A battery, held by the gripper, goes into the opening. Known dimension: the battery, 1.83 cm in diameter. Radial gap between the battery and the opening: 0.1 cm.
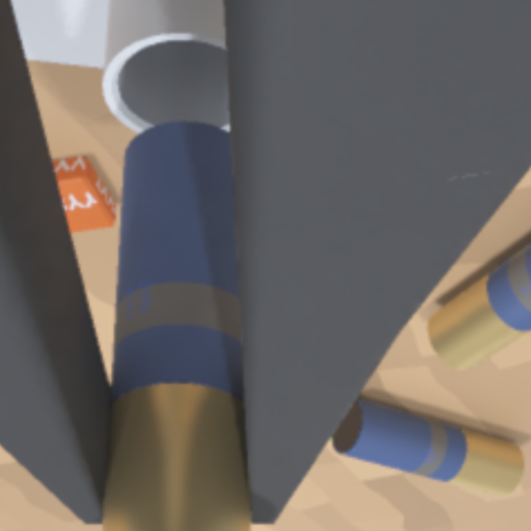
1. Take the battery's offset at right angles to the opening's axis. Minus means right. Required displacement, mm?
1 mm

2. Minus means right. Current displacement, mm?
-1 mm

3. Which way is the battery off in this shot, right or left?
It's off to the right.
